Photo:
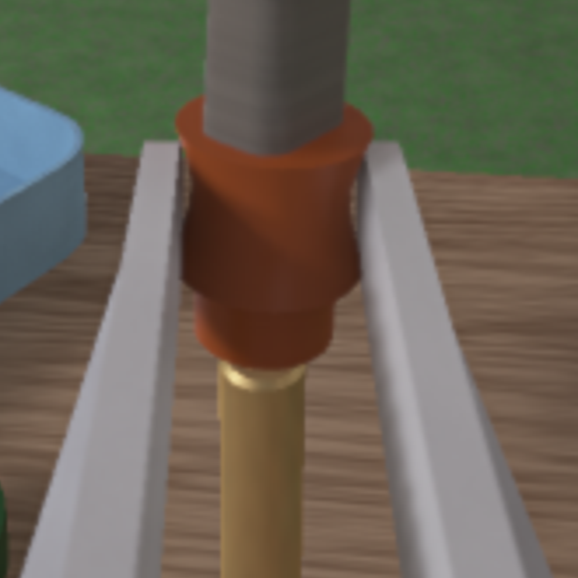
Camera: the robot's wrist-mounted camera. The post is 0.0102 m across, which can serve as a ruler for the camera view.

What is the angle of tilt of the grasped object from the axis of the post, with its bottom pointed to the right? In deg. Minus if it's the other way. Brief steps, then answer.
Bottom at x=263, y=329
30 mm back along its center line: x=276, y=78
If it were straight, that would be at x=264, y=90
The difference has a component of 11.8 px to the right
At about 9.42 px/mm, that's 11.8 / 9.42 = 1.3 mm
Its tail end leans asin(1.3 / 30) = 2° that way, so its bottom points to the left
So: -2
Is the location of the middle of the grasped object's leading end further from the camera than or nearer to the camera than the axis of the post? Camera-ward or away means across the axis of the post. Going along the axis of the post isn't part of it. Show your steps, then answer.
Bottom at x=263, y=329, post at x=262, y=354
Gap along the axis ≈ 6.9 mm
Pushed straight on, it lands at x=263, y=379
Its miss has a component of 25.2 px nearer to the camera
Scale that way ≈ 6.06 px/mm
Offset = 25.2 / 6.06 = 4.2 mm
So: Nearer
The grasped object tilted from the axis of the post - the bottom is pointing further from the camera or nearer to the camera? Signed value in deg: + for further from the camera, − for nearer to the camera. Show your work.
If it were straight, the grasped object would be seen about 51° from end-on
It's seen about 57° from end-on
Its tail end leans 57 - 51 = 6° further from the camera, so its bottom points nearer to the camera
So: -6
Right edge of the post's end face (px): x=299, y=355
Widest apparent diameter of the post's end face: 73 px
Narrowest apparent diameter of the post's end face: 51 px
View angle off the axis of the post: 50°
